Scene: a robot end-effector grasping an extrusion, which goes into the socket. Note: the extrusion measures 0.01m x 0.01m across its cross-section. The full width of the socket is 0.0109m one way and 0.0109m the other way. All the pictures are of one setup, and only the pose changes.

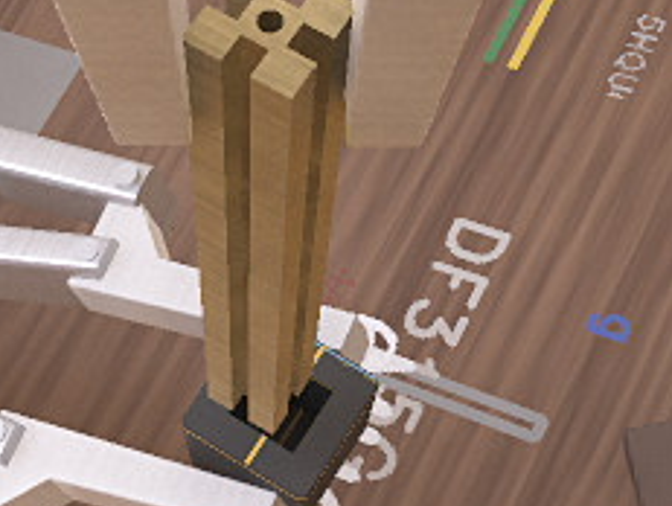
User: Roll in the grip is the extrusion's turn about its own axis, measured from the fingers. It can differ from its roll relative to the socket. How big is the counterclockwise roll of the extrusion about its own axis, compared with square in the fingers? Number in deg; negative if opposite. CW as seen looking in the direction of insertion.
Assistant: -31
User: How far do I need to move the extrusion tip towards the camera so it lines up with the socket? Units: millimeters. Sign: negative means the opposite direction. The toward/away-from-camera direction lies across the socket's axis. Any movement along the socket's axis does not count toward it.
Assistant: -0.9
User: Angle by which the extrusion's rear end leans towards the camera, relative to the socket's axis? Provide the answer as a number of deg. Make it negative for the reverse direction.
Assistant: -5
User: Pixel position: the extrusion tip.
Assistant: [260, 385]
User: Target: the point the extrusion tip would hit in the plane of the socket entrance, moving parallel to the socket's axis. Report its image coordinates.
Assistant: [260, 407]

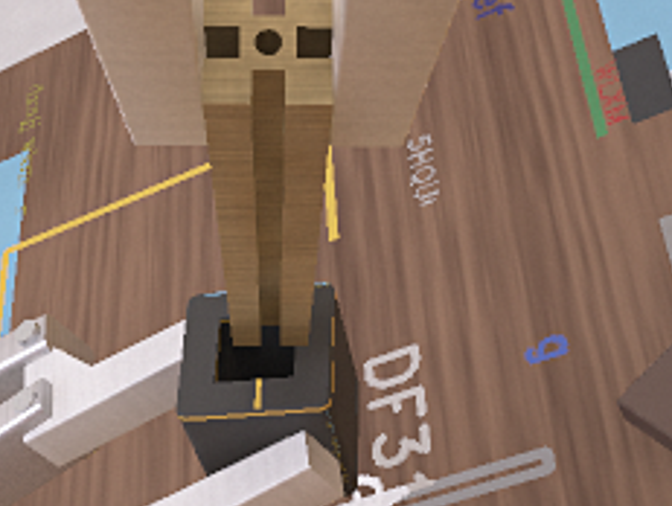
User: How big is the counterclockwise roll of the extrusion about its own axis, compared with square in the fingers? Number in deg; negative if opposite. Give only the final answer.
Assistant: 0
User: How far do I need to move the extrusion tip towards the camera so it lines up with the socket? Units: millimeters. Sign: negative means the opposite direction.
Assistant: +2.7
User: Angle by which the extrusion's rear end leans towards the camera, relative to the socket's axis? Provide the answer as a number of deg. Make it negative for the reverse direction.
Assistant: +26
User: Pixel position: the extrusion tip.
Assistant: [270, 310]
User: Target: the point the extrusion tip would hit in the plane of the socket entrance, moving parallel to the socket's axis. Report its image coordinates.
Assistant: [275, 324]

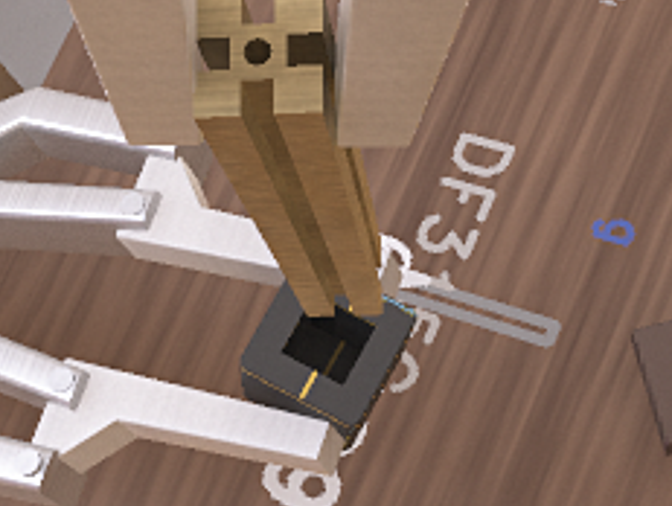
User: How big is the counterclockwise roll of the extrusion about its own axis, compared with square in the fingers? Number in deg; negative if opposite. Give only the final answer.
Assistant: 0
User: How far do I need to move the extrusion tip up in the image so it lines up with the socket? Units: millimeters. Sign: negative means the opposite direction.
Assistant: -1.8
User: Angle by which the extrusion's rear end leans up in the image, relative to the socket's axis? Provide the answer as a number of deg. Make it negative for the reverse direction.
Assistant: -3
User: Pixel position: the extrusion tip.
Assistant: [344, 279]
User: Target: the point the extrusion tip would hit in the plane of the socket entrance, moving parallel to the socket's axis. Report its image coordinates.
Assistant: [335, 327]

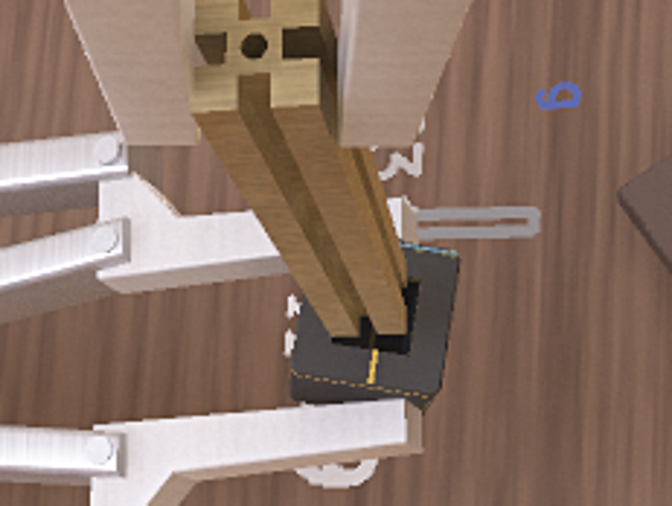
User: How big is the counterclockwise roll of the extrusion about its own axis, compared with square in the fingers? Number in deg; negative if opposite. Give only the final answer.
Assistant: 0
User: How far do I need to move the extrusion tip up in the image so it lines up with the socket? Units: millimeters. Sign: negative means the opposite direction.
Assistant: -0.3
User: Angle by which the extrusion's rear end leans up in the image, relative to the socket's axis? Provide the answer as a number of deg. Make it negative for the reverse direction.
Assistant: +1
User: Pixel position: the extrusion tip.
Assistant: [368, 299]
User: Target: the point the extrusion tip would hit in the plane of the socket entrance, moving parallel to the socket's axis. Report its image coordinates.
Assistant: [365, 309]

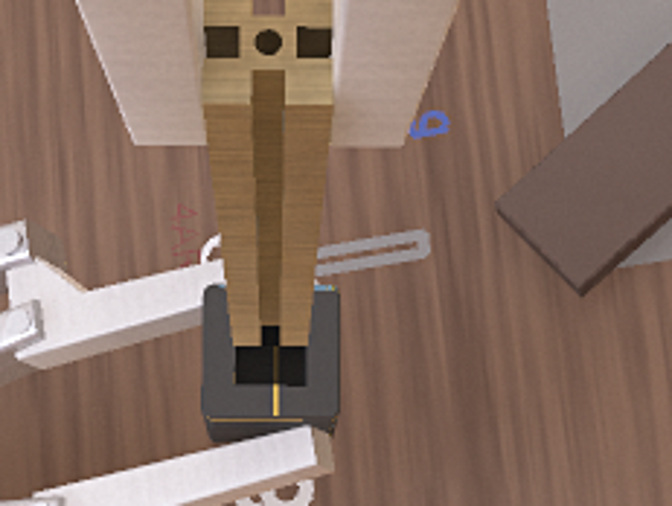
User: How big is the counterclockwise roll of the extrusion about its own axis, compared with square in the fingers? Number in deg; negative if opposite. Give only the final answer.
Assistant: 0
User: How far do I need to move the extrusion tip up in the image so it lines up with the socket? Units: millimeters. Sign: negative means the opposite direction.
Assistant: 0.0
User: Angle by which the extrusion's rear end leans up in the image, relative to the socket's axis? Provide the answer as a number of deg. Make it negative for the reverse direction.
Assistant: 0
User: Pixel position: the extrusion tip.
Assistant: [270, 310]
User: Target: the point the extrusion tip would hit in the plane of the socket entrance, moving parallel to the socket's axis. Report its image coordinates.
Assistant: [271, 350]

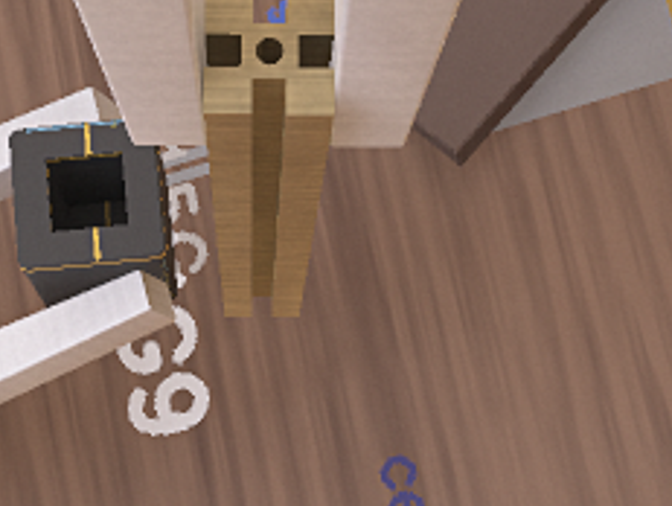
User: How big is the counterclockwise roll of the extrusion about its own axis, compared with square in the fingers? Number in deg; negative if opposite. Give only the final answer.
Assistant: 0
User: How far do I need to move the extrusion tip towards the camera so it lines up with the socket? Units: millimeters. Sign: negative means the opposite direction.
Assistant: -20.5
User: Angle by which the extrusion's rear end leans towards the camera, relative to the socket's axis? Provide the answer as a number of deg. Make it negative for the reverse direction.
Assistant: +4
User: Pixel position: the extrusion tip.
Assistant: [262, 280]
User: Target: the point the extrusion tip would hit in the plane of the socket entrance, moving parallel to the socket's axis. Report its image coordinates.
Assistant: [262, 294]

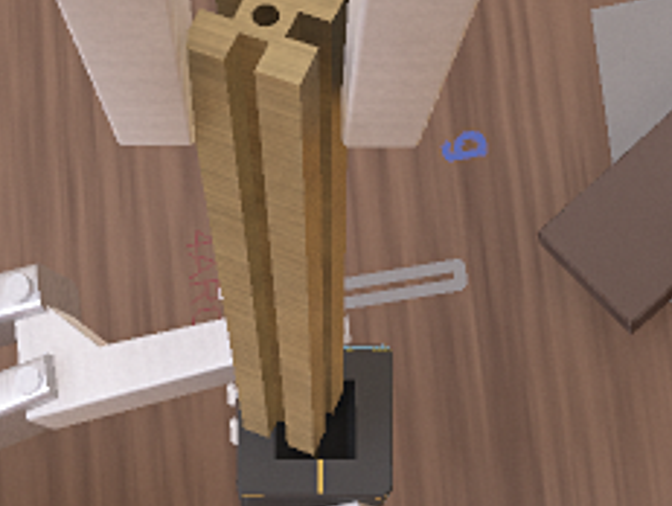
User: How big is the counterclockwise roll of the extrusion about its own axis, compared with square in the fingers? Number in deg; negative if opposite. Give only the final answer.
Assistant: -23
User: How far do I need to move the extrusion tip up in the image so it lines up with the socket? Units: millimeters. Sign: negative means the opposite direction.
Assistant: -0.6
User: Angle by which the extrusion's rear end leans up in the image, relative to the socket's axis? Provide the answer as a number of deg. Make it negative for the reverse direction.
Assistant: +12
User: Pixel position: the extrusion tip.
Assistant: [293, 408]
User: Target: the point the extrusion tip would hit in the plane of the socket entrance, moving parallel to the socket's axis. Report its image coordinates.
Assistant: [293, 414]
